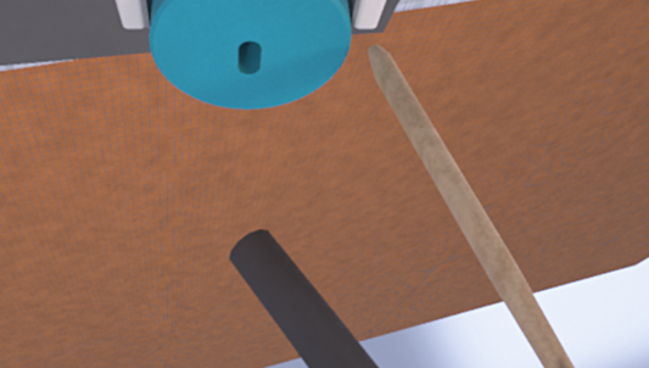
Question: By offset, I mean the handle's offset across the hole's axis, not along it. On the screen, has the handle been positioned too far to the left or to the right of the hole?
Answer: It has been positioned too far to the right.

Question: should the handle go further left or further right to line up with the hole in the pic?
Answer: further left

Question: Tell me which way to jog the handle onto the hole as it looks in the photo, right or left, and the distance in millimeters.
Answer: Left, 26.7 millimeters

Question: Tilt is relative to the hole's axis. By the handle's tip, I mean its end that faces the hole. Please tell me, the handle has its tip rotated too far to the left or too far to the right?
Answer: Too far to the left.

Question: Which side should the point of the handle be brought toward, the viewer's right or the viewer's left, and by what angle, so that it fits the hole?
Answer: The viewer's right, 18°

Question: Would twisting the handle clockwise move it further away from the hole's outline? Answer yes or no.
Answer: No

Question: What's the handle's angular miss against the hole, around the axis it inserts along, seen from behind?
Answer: 19 degrees counterclockwise

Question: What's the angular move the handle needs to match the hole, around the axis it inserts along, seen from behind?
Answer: 19 degrees clockwise
